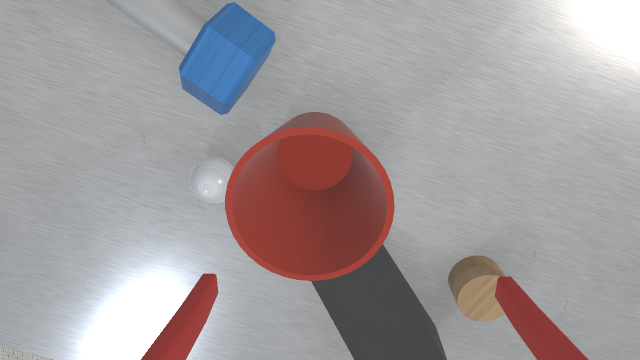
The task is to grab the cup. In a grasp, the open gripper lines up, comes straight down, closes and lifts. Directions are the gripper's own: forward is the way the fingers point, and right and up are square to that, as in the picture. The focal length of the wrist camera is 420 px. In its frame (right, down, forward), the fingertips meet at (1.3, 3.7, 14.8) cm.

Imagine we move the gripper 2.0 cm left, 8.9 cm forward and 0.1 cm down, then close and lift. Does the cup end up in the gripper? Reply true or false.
true

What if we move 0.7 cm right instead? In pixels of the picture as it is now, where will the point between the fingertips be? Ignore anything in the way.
(375, 286)
